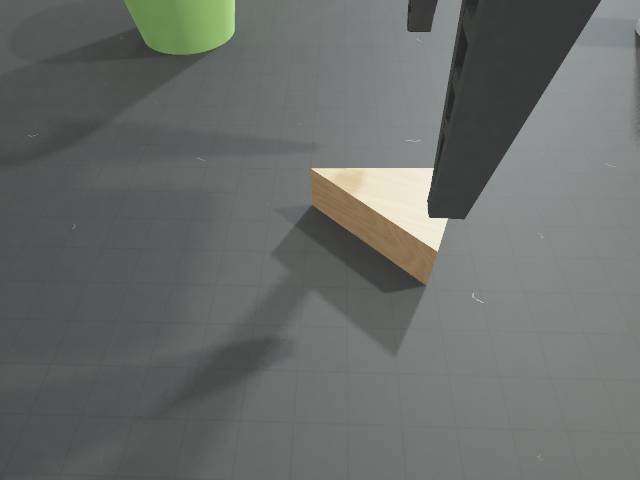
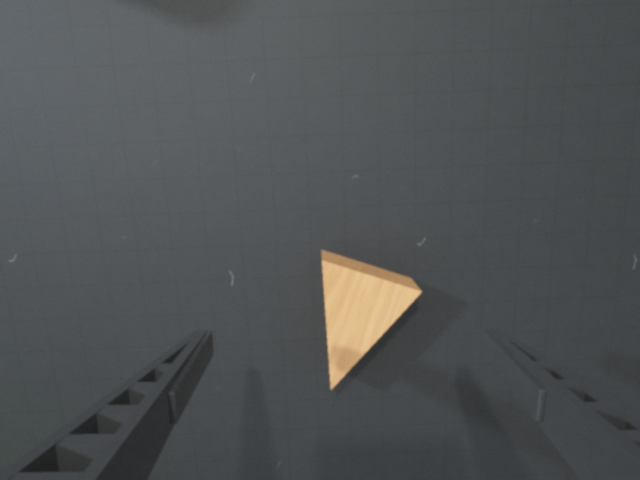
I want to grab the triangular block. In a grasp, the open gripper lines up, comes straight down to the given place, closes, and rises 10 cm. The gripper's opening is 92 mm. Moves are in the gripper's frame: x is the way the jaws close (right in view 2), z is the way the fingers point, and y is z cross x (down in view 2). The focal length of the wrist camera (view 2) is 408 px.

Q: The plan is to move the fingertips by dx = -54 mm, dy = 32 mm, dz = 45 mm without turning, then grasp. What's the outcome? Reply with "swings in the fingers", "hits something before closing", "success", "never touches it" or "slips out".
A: hits something before closing
